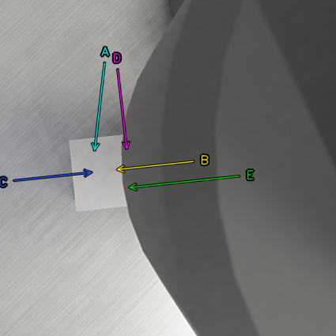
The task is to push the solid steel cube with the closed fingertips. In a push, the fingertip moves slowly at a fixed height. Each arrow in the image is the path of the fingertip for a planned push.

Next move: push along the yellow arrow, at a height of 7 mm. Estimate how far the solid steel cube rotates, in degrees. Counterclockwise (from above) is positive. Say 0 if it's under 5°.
0
